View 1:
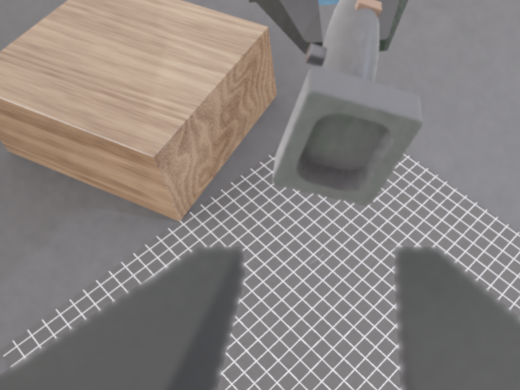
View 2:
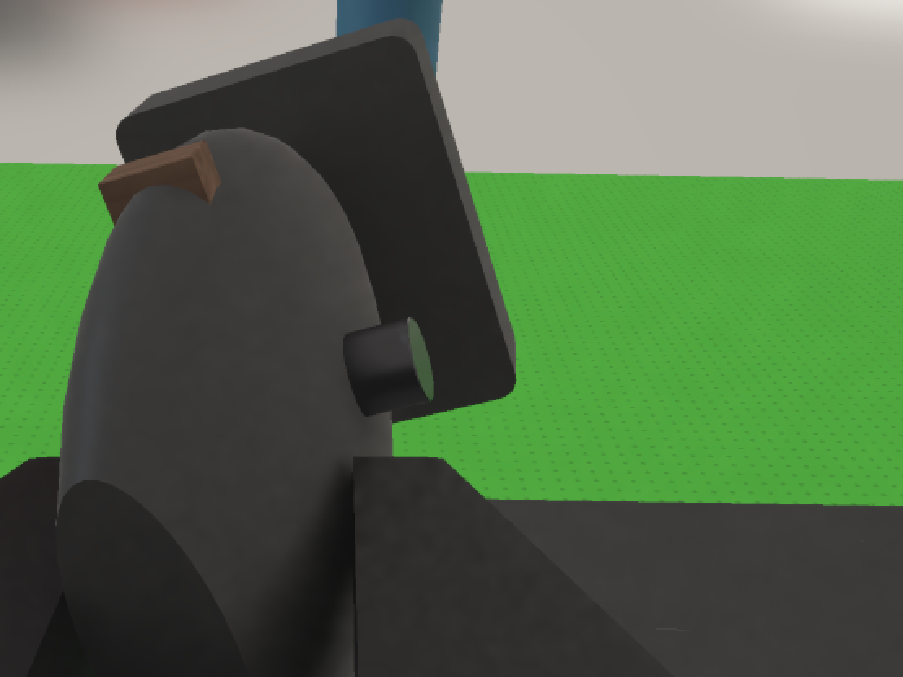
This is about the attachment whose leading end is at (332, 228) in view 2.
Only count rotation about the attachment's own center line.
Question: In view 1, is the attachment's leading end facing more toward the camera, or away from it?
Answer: Toward

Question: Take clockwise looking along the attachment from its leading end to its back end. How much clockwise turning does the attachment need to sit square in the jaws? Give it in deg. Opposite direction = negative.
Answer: -18

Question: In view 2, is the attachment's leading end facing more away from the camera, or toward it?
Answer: Away
